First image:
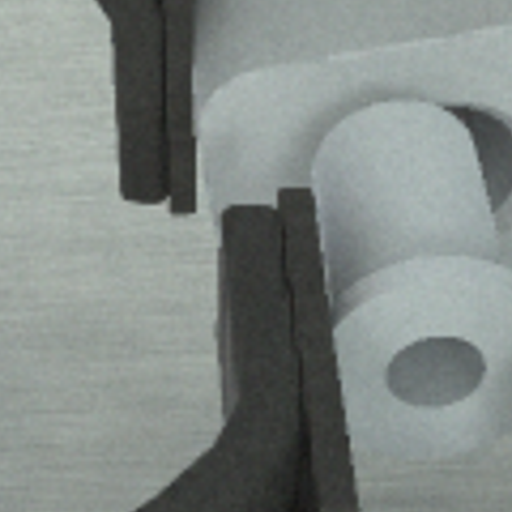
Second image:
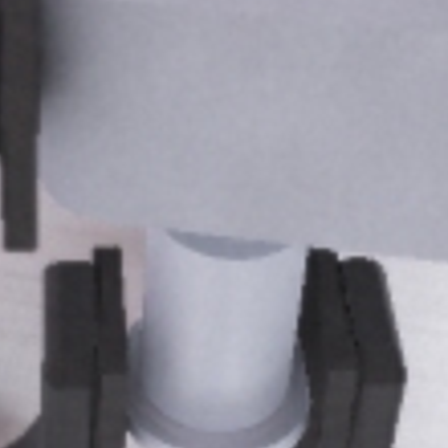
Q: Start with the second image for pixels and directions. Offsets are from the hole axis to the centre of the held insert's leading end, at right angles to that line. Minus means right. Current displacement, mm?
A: 3.4 mm
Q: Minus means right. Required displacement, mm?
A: -3.4 mm
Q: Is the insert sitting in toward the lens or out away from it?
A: in
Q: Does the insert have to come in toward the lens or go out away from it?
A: out
